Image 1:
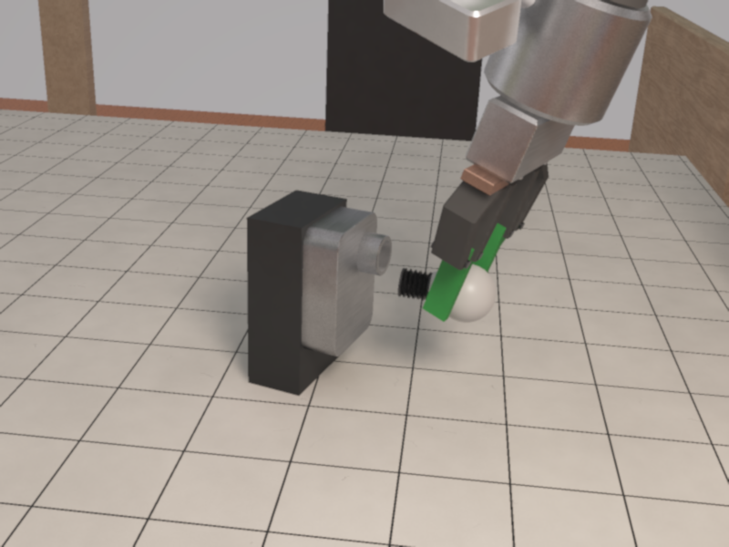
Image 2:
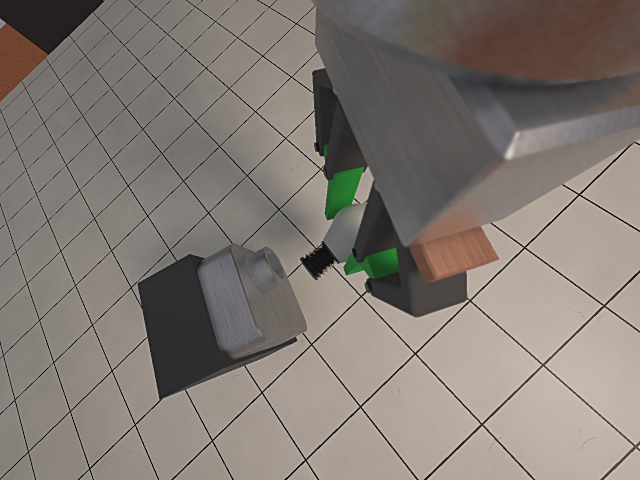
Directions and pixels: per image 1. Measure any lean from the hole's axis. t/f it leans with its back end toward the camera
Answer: false
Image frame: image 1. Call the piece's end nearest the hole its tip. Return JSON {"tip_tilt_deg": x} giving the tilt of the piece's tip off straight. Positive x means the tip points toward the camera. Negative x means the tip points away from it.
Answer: {"tip_tilt_deg": 11}
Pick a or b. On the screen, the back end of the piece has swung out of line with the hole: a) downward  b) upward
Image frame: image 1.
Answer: b
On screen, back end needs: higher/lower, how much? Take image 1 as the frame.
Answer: Lower, 2°
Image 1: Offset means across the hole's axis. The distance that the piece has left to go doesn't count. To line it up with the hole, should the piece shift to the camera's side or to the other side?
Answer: the other side
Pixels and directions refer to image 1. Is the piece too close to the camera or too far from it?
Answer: Too close
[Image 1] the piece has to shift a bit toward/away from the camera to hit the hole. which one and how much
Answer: away, 3.8 mm
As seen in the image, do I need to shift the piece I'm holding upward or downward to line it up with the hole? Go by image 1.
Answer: upward
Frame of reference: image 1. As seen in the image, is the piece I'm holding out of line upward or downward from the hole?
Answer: downward
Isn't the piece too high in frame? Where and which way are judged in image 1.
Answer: No
